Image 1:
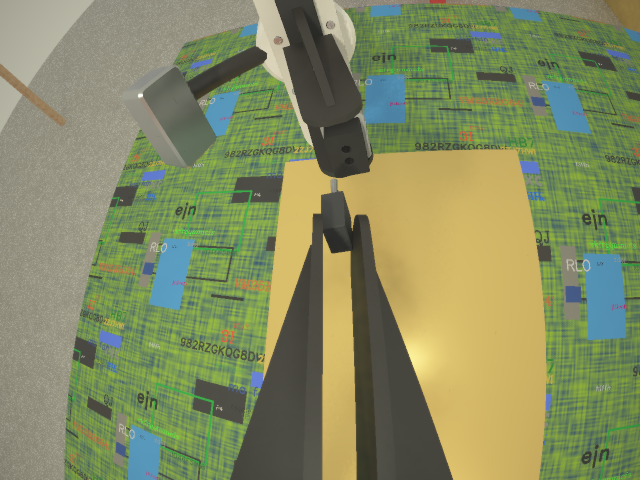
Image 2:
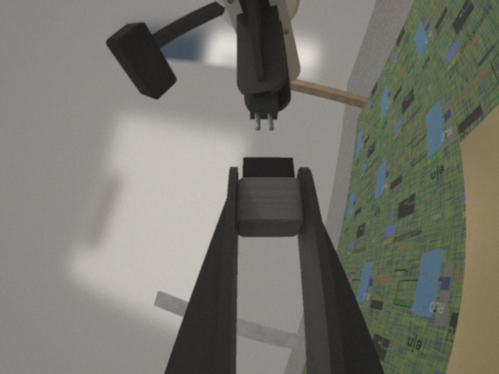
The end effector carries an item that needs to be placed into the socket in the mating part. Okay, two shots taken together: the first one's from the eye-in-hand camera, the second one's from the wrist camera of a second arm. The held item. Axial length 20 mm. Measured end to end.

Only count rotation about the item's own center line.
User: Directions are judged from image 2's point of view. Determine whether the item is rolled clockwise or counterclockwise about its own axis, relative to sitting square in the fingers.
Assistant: Clockwise
